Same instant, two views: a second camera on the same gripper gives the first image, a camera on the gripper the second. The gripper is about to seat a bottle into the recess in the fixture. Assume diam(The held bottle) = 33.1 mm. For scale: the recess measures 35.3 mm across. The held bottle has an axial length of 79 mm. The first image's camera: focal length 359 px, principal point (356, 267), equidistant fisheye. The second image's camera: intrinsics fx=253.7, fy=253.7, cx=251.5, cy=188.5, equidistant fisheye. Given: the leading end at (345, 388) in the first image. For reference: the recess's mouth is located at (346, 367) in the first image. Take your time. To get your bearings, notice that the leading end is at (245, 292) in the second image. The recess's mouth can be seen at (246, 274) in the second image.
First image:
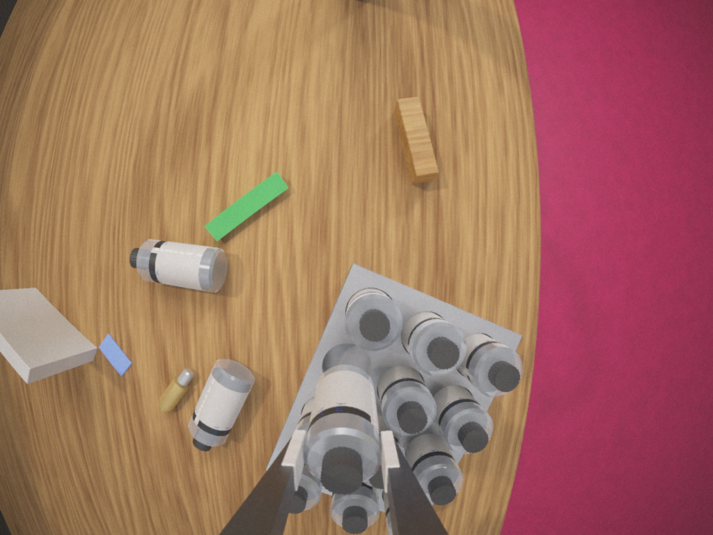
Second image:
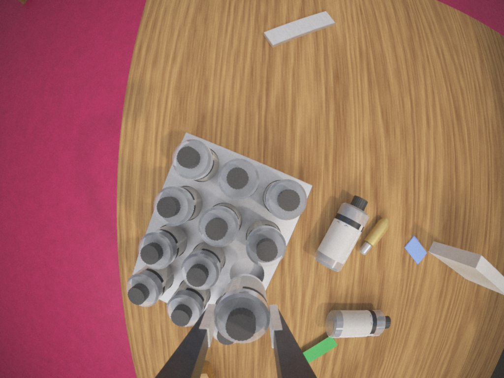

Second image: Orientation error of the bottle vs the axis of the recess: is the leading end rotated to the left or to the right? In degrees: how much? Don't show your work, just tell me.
1.0° right

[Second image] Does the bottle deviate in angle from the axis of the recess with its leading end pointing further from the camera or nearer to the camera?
further

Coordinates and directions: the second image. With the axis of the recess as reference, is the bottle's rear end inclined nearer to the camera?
yes
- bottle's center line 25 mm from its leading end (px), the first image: (344, 410)
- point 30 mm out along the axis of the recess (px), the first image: (345, 380)
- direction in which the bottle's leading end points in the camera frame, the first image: [-0.01, -0.15, 0.99]
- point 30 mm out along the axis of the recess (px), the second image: (246, 285)
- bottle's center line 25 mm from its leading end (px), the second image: (244, 300)
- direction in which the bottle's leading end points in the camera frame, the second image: [0.01, 0.15, 0.99]

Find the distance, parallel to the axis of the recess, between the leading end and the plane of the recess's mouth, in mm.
Hard to tell from this far: about 27 to 54 mm. A closer look would settle it.
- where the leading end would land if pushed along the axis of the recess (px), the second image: (246, 274)
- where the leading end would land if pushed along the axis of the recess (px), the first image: (347, 367)

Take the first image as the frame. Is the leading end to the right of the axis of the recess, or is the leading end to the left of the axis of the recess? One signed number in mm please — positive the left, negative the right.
0

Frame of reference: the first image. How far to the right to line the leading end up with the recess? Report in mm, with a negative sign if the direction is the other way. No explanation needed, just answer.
0
